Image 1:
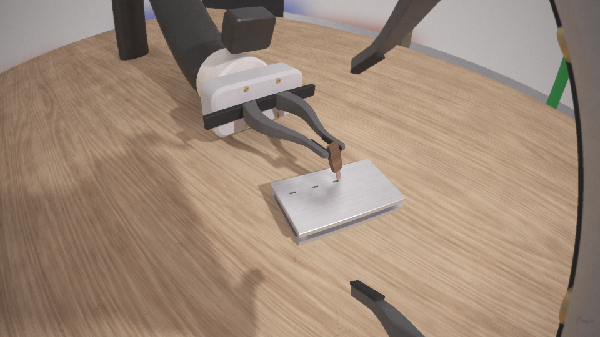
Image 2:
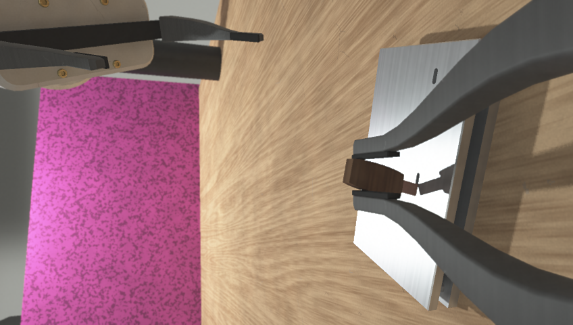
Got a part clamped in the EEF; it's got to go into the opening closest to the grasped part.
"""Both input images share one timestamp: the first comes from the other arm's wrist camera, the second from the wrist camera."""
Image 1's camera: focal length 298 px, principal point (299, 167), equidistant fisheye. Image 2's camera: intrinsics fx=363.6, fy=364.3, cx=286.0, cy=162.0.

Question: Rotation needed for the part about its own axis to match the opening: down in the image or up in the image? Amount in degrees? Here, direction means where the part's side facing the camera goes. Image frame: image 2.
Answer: Hard to tell from this view: probably between 7° up and 21° down. A closer look or another angle would help.
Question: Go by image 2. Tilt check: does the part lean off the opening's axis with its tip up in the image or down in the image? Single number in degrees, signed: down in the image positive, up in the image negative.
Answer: 12
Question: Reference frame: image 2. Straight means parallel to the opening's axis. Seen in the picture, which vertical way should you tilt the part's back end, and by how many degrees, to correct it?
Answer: Down, 12°
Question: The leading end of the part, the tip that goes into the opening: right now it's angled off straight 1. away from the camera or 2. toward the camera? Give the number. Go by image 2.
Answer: 1
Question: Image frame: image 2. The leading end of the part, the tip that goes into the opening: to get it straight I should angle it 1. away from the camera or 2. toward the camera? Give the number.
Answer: 2
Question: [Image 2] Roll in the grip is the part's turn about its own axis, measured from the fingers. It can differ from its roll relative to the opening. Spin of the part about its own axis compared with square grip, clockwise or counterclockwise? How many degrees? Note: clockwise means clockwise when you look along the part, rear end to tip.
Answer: Unclear from this view: probably between 11° clockwise and 17° counterclockwise. A closer look or another angle would help.
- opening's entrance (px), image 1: (335, 181)
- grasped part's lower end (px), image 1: (339, 178)
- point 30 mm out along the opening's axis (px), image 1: (341, 149)
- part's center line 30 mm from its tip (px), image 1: (332, 147)
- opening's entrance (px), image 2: (417, 179)
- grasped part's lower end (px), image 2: (416, 190)
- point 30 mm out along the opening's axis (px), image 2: (342, 180)
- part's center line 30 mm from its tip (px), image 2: (353, 172)
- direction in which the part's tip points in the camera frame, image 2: [0.84, 0.23, 0.50]
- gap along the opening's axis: 0.7 mm
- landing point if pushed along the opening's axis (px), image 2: (417, 190)
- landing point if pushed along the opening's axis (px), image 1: (339, 179)
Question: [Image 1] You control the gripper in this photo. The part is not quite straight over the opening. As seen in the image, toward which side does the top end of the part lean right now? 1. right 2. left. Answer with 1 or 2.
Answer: 2
